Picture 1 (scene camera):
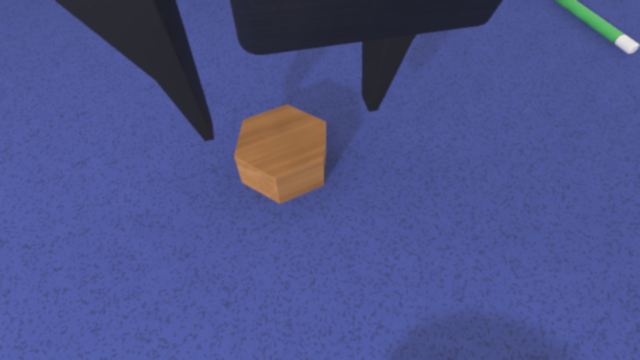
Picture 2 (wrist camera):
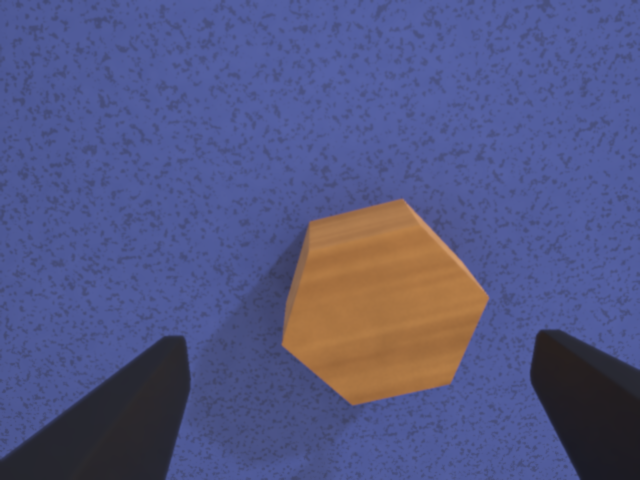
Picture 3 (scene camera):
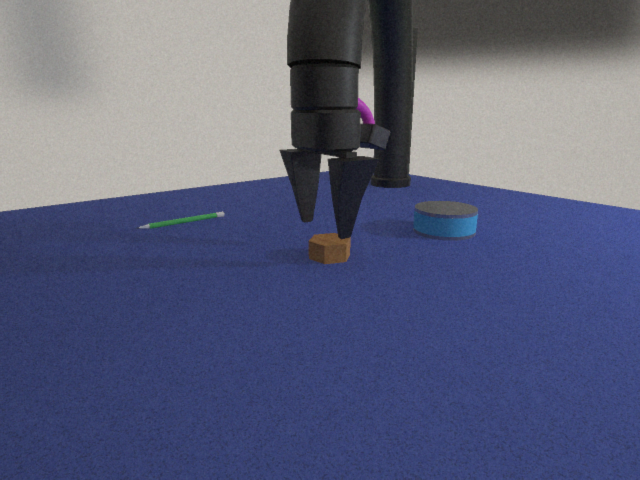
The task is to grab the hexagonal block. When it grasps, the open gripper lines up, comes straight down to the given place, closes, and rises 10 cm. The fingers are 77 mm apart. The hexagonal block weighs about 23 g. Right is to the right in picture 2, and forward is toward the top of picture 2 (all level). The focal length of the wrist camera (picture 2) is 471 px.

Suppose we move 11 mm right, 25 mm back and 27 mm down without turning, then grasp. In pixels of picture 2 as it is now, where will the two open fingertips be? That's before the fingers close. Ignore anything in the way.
(256, 379) and (516, 374)

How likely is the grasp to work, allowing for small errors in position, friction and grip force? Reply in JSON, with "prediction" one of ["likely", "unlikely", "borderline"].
{"prediction": "unlikely"}

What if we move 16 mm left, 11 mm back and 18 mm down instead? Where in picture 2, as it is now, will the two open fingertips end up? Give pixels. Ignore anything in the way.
(148, 355) and (437, 350)
